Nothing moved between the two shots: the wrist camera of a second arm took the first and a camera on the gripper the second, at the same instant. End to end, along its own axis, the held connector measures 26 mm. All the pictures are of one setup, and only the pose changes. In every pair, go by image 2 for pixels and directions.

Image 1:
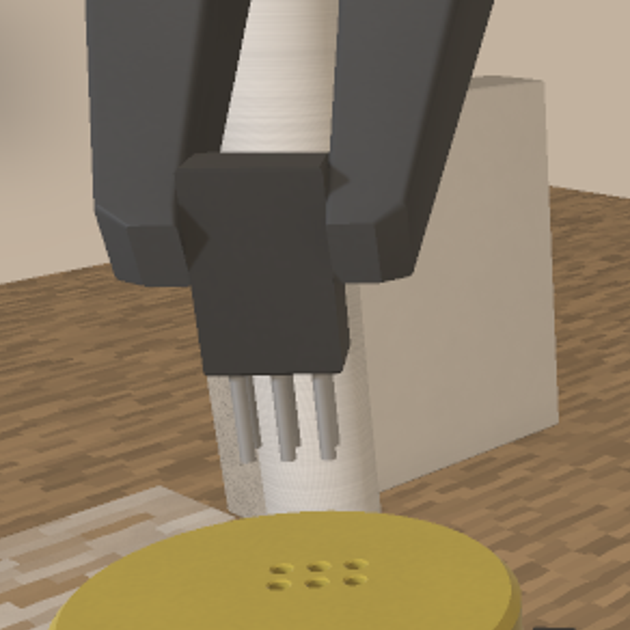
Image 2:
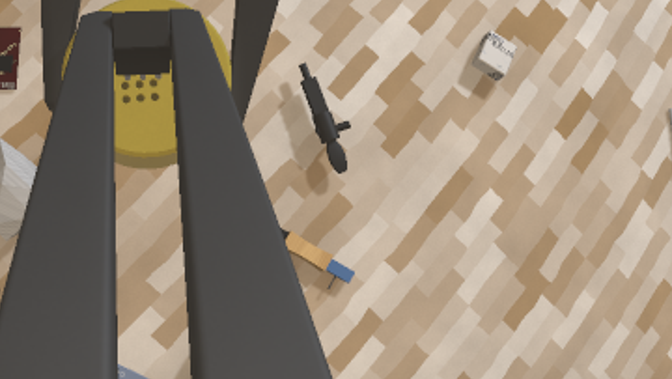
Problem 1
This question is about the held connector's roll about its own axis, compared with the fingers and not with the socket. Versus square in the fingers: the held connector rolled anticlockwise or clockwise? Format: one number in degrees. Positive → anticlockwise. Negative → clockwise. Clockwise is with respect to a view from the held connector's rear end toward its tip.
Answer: 0.0
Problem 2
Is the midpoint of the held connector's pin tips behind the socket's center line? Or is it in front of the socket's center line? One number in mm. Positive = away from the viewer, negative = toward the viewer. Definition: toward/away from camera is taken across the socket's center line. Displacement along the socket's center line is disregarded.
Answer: 1
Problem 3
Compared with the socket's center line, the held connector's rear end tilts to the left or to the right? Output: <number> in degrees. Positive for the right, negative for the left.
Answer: 0.0
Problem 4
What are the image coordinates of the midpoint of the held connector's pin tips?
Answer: [142, 70]
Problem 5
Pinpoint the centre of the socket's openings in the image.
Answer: [139, 91]
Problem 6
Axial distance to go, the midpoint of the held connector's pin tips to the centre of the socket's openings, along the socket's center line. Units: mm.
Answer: 13 mm

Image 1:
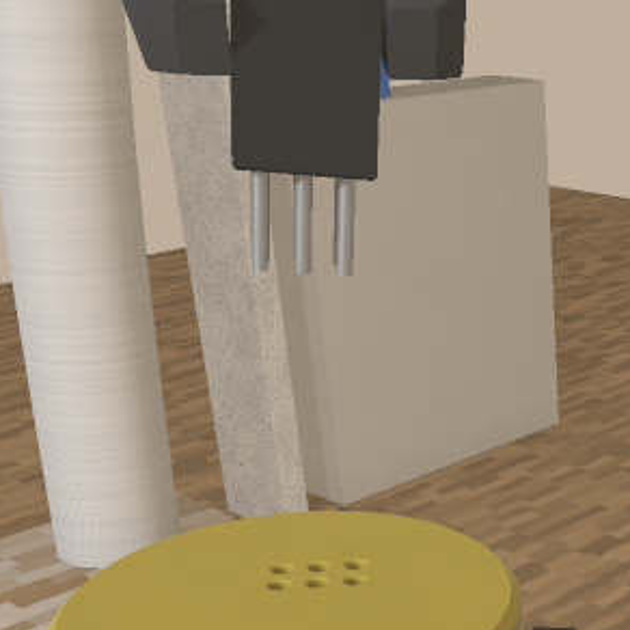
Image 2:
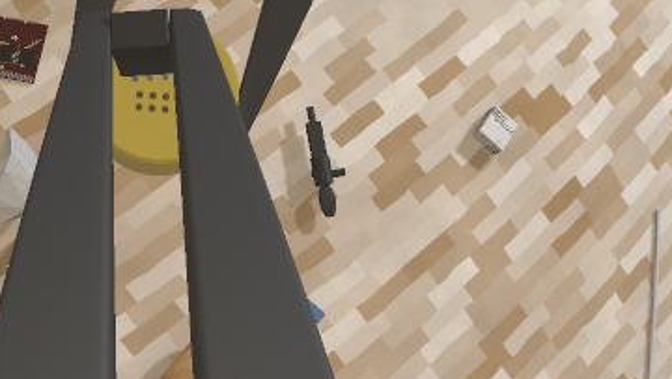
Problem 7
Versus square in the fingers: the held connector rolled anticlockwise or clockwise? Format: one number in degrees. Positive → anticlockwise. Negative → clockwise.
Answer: 0.0
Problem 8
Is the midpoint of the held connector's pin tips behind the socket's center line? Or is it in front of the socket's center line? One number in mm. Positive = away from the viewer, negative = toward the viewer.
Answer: -2
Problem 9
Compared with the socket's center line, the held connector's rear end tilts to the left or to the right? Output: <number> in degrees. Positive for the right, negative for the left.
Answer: -6.6
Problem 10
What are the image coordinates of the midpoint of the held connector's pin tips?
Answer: [149, 70]
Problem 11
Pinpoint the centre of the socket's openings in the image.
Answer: [152, 101]
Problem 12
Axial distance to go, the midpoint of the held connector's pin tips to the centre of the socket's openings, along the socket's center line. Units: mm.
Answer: 29 mm

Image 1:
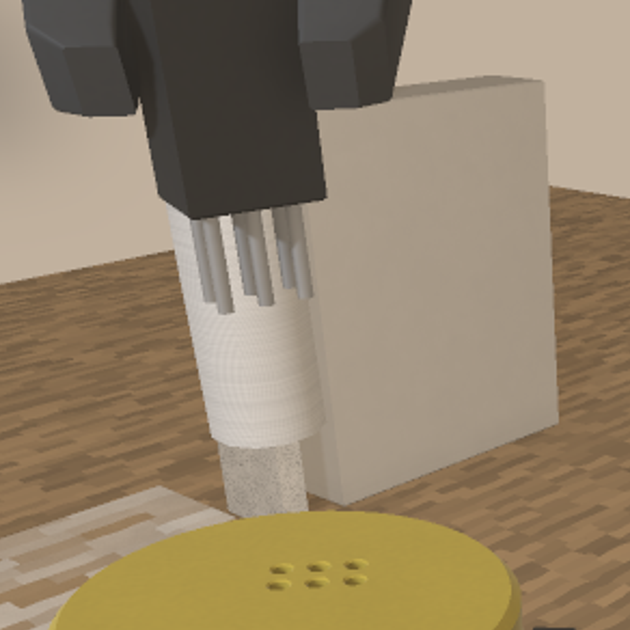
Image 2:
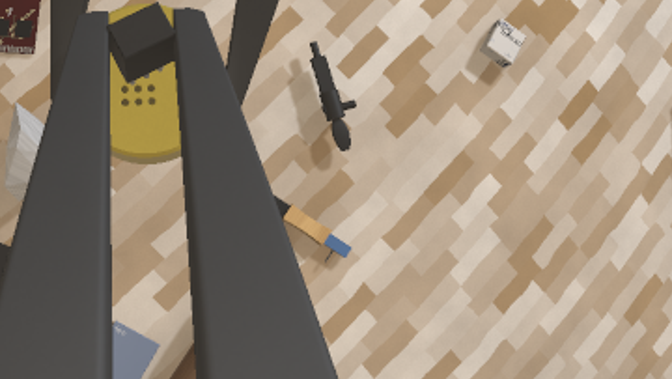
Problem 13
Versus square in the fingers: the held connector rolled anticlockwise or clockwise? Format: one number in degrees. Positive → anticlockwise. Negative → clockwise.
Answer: 24.8
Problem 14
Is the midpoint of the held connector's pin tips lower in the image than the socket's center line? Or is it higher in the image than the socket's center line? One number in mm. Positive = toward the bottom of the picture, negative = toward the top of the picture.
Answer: 0
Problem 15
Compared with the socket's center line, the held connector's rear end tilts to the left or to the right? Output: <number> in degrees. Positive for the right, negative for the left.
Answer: 1.3
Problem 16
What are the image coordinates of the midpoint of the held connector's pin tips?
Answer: [142, 69]
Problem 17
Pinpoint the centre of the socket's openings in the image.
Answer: [138, 95]
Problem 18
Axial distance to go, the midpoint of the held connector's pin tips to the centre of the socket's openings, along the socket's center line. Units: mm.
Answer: 27 mm

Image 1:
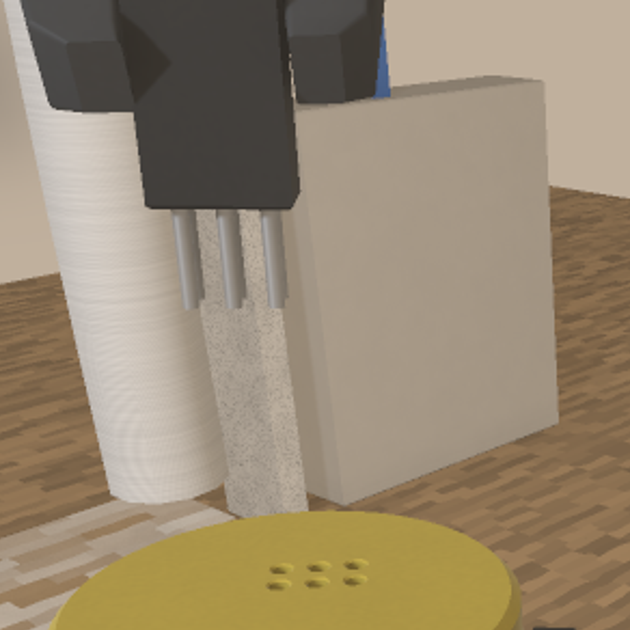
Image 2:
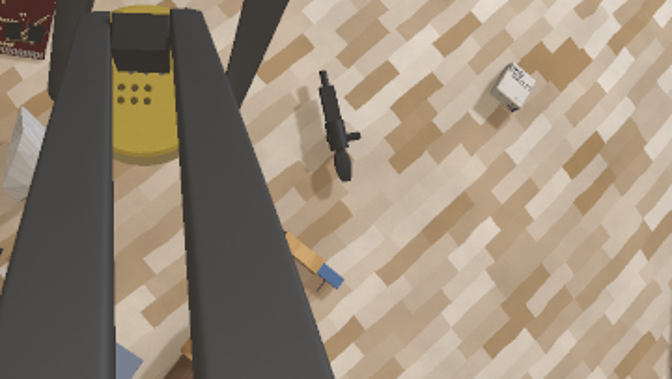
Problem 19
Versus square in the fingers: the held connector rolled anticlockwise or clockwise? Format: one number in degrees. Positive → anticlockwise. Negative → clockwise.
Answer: -5.3
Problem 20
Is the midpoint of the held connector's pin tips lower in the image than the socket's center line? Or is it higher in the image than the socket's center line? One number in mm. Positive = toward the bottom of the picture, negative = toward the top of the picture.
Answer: 0
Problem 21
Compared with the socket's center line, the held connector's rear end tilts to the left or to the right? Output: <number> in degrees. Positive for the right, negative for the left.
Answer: -1.4
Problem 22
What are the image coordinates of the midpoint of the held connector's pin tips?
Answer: [146, 65]
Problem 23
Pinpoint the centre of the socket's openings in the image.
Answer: [134, 94]
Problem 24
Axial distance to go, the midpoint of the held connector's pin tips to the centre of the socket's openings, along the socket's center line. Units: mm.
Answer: 27 mm
